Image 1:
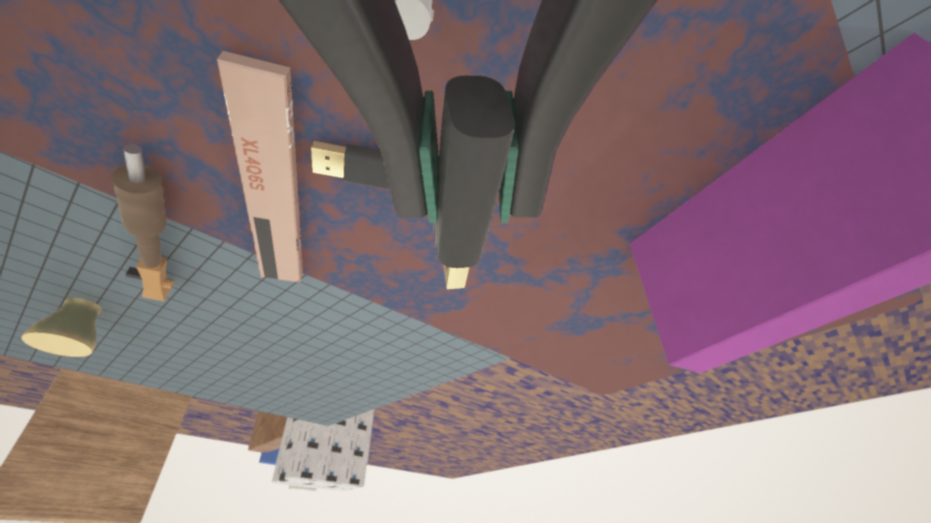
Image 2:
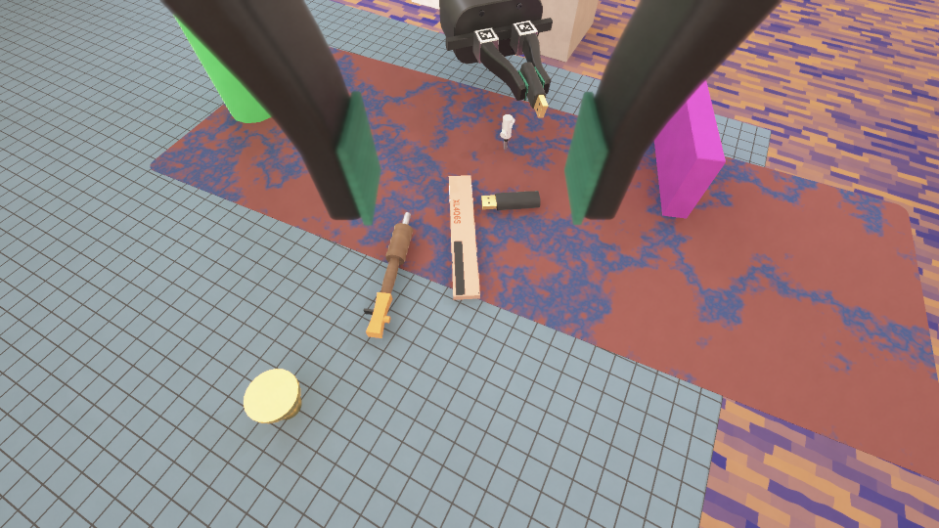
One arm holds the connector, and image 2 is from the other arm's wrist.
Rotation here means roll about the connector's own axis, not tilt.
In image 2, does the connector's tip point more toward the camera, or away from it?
toward
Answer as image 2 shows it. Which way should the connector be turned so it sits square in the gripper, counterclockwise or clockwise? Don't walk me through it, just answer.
counterclockwise
